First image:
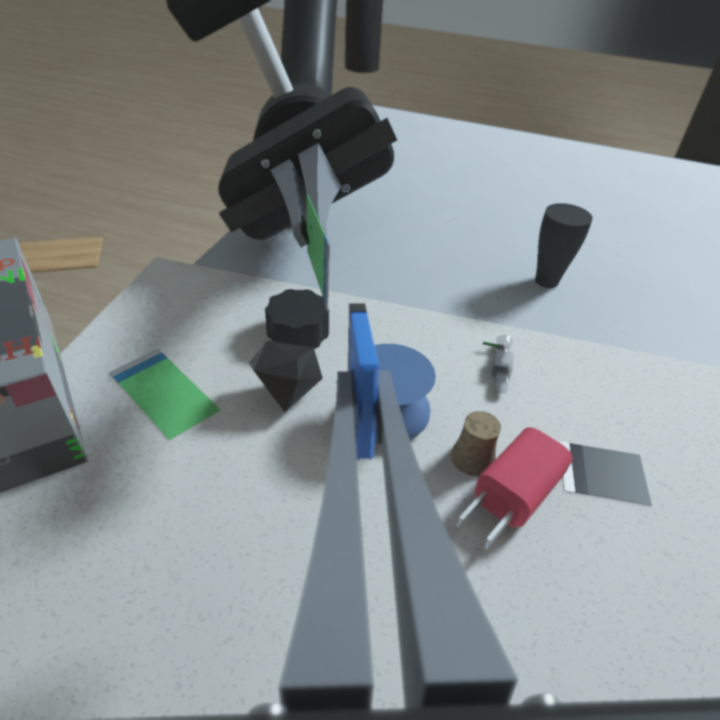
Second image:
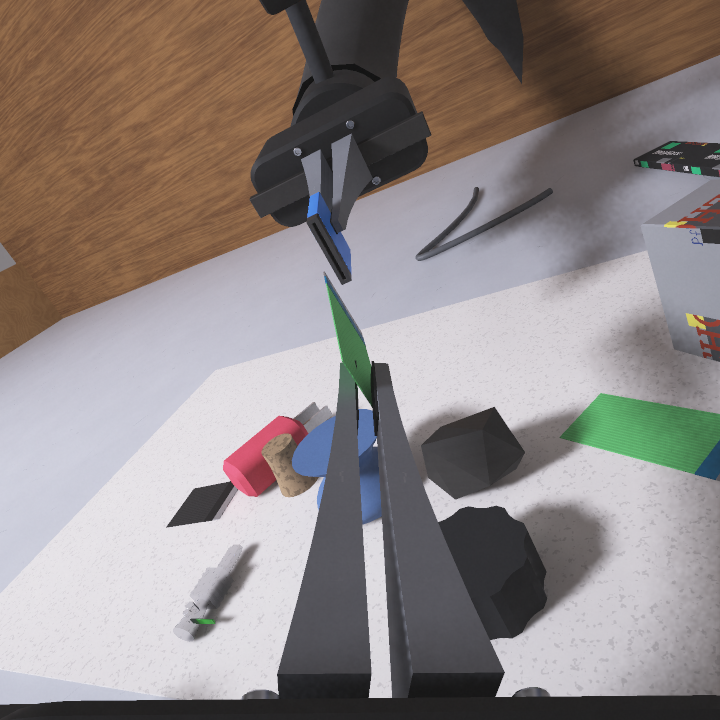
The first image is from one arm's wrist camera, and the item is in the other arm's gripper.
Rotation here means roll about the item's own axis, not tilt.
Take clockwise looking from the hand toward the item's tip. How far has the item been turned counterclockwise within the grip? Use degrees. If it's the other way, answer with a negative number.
30

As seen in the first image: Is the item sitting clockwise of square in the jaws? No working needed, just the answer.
Yes
